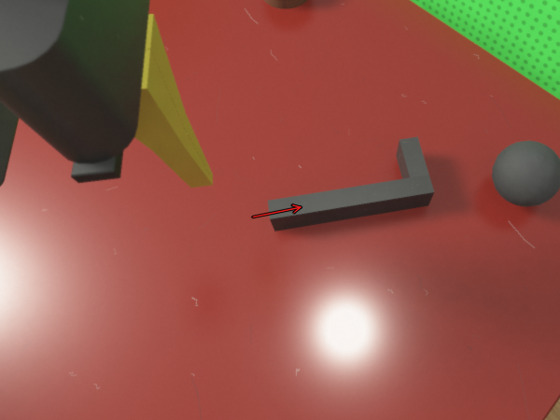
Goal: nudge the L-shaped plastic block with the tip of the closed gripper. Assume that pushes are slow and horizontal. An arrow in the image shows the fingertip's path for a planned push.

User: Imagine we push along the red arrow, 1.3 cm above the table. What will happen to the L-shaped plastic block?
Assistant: It slides along with almost no turn.
